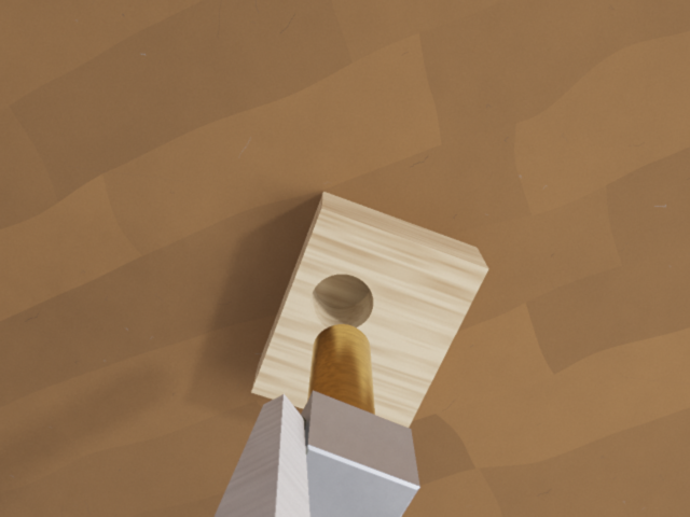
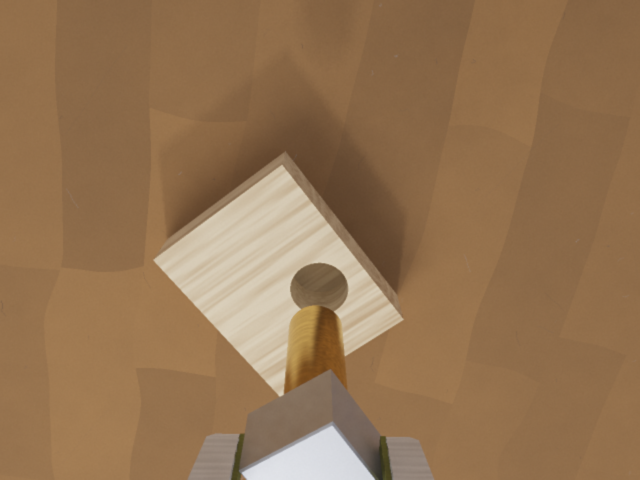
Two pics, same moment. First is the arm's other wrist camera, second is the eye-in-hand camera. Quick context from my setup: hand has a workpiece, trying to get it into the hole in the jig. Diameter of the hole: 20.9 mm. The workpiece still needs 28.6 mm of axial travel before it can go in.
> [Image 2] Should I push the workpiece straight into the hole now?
Yes. It's lined up and straight, so push it straight in.
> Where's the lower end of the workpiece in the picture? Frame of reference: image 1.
(341, 350)
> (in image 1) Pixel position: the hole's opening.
(342, 303)
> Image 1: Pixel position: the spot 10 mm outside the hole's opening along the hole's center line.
(341, 316)
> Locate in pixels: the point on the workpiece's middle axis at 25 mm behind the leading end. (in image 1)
(340, 399)
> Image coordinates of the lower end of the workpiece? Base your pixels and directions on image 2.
(315, 329)
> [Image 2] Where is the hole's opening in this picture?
(319, 289)
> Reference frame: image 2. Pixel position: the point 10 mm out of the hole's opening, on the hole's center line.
(319, 302)
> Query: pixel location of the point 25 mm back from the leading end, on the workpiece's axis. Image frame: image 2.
(315, 377)
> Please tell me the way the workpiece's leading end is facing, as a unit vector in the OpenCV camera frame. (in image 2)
[-0.01, -0.38, 0.93]
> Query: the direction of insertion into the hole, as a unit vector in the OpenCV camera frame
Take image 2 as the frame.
[0.00, -0.37, 0.93]
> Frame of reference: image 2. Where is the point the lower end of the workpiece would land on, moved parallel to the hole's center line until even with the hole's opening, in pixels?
(316, 287)
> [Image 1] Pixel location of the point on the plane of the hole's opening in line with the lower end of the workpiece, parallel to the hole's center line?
(342, 306)
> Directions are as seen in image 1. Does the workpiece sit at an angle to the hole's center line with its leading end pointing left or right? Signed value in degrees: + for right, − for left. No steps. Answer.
0.0
